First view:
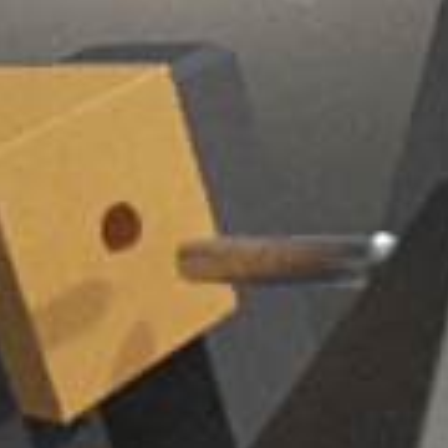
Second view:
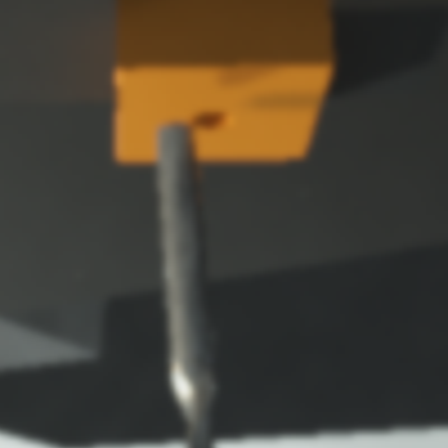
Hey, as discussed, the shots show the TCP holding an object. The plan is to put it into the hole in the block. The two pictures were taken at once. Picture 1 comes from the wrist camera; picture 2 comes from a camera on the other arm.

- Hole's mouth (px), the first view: x=121, y=228
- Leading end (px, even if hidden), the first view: x=191, y=260
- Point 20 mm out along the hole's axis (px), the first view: x=288, y=244
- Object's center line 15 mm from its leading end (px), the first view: x=305, y=261
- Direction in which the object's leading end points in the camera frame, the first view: [-0.71, 0.06, 0.70]
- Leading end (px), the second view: x=175, y=126
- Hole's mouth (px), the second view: x=211, y=120
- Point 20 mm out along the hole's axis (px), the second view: x=219, y=300
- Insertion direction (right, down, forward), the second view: [-0.02, -0.96, 0.27]
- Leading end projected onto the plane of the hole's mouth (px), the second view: x=174, y=102
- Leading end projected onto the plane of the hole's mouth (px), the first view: x=170, y=258

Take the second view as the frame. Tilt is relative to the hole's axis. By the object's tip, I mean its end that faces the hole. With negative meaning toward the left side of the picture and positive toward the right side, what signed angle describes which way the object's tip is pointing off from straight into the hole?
-2°

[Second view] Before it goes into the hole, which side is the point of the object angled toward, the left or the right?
It's angled toward the left.

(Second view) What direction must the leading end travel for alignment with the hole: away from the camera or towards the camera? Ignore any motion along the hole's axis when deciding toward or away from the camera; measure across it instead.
Away

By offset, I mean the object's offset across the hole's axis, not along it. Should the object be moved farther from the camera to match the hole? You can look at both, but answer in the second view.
Yes

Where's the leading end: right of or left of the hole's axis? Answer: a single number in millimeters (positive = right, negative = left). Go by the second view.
-4

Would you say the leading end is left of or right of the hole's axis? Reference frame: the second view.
Left

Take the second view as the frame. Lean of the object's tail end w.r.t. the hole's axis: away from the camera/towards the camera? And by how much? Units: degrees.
6 degrees away

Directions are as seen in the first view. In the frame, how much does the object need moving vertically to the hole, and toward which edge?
2 mm, toward the top edge

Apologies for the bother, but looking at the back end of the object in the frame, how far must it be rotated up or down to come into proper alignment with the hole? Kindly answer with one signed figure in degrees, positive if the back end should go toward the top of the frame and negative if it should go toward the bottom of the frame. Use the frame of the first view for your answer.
-4°

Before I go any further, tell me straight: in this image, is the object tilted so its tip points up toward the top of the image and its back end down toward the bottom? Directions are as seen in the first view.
No

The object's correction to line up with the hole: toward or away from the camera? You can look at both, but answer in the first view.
Toward

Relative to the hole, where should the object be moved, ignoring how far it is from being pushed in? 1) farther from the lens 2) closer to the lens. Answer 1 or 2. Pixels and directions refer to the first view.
2
